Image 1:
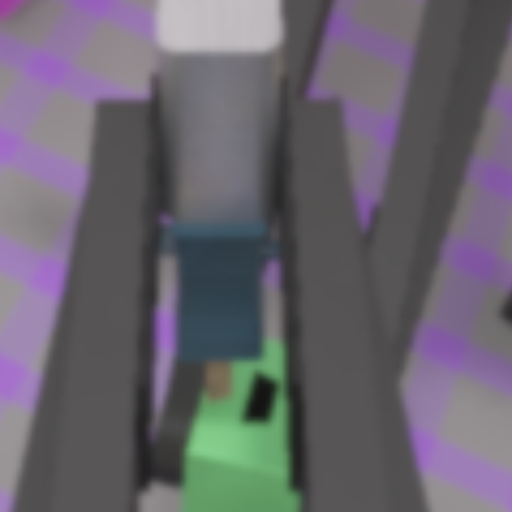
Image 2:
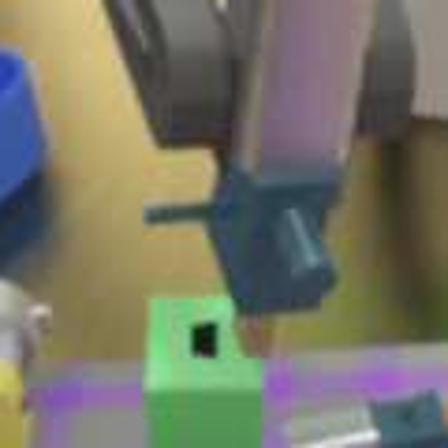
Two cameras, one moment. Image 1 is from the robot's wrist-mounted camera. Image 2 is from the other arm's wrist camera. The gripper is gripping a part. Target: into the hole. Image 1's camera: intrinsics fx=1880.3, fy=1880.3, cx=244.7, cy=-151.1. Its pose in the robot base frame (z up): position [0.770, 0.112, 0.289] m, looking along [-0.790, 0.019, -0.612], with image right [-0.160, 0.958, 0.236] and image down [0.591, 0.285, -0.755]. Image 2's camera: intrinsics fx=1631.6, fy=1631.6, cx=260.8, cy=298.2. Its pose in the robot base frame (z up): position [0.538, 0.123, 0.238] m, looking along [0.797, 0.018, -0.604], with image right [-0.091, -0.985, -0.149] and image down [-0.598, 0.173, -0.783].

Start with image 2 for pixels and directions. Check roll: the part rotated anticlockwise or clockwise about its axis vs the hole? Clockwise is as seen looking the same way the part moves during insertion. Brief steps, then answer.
Across its tip, its midline runs from (236, 341) to (261, 338)
Matched to the hole, that would run from (236, 339) to (262, 341)
So it's rolled about 13° anticlockwise
Answer: Anticlockwise

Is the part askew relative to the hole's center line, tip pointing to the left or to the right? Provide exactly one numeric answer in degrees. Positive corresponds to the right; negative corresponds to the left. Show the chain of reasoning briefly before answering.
Tip at (249, 340)
30 mm back along its center line: (287, 78)
If it were straight, that would be at (256, 60)
The difference has a component of 31.0 px to the right
At about 11.97 px/mm, that's 31.0 / 11.97 = 2.6 mm
Its tail end leans asin(2.6 / 30) = 5° that way, so its tip points to the left
Answer: -5

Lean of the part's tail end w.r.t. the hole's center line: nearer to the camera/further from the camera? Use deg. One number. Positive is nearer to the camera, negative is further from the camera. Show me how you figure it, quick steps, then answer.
If it were straight, the part would be seen about 52° from end-on
It's seen about 47° from end-on
Its tail end leans 52 - 47 = 5° nearer to the camera, so its tip points further from the camera
Answer: 5
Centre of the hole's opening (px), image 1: (261, 399)
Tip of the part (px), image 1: (219, 379)
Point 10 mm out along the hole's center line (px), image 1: (269, 331)
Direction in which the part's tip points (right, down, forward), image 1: [-0.01, 0.86, 0.52]
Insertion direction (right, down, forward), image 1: [-0.07, 0.79, 0.61]
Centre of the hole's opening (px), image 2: (204, 339)
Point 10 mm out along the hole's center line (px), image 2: (204, 254)
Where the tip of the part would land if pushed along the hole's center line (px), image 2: (249, 344)
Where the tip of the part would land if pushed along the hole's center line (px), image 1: (219, 383)
